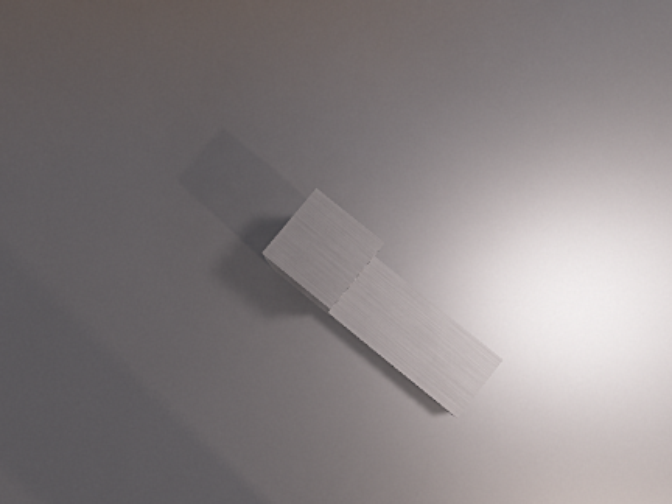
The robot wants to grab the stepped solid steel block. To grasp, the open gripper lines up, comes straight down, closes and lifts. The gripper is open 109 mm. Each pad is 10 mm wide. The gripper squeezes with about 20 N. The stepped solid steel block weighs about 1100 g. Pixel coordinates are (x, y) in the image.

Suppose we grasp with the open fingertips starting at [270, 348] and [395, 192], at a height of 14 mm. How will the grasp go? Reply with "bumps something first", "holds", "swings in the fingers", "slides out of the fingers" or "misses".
holds
